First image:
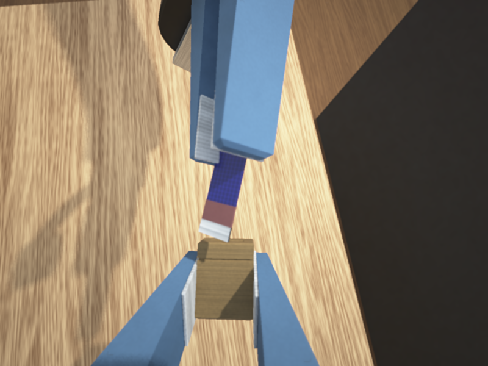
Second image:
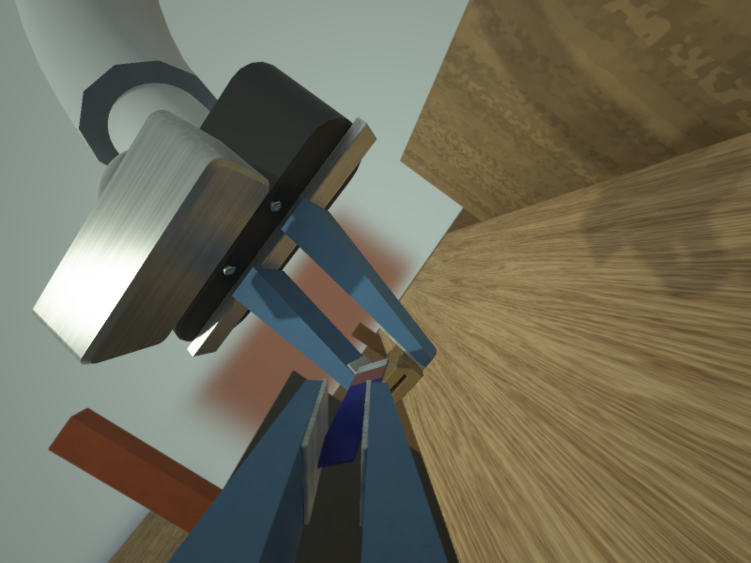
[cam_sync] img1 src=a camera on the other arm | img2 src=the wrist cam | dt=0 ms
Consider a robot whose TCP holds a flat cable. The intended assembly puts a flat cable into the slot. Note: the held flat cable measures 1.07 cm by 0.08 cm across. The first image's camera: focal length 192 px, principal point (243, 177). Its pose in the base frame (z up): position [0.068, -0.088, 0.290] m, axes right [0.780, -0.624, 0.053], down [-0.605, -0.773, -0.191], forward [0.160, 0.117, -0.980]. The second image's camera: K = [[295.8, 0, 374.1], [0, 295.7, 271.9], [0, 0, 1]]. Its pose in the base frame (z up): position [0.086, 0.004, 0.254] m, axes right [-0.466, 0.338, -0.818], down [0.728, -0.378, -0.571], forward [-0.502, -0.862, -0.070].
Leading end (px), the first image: (213, 236)
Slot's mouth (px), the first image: (227, 240)
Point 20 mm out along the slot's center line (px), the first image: (228, 183)
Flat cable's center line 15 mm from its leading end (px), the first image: (224, 186)
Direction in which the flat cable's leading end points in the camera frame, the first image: [-0.21, 0.97, -0.09]
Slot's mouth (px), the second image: (395, 387)
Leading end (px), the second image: (373, 363)
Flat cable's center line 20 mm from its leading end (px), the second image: (355, 406)
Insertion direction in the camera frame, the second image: [0.10, -0.13, 0.99]
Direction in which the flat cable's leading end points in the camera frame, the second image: [0.23, -0.26, 0.94]
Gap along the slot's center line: 3.3 mm
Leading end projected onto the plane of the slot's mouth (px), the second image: (374, 359)
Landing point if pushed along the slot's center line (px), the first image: (212, 248)
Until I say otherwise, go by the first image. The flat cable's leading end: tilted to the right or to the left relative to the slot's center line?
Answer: Left
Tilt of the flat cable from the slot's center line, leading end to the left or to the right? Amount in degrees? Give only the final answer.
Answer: 11° left
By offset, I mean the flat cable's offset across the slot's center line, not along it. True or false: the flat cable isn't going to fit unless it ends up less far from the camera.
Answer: False
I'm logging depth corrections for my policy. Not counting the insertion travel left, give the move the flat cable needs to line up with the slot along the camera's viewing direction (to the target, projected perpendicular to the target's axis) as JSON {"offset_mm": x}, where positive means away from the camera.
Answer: {"offset_mm": 10.9}
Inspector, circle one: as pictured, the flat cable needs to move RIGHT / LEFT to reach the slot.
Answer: Right
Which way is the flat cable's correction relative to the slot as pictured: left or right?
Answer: Right
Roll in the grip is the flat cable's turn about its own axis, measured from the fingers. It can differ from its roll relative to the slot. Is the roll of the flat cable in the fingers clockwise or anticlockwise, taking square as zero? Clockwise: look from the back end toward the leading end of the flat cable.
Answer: Anticlockwise
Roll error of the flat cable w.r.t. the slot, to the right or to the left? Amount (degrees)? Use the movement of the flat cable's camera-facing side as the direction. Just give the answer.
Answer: 26° left
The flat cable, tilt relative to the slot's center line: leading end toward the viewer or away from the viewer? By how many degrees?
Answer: 2° away
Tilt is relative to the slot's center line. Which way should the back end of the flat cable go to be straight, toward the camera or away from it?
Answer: Away from the camera, by 2°.
